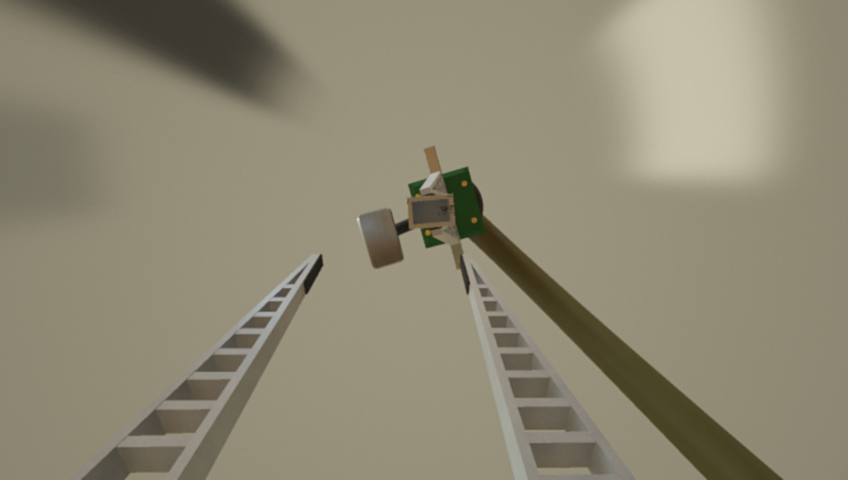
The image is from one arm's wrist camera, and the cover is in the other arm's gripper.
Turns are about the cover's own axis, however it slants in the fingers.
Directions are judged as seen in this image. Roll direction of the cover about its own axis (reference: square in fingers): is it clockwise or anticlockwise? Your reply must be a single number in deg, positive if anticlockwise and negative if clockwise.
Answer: -10.7
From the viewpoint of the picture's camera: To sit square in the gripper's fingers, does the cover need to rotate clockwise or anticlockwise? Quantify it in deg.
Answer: anticlockwise, 10.7°
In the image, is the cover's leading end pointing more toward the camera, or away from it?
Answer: toward
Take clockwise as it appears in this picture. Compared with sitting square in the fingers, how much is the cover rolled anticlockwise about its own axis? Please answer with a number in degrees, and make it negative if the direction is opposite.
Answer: -10.7
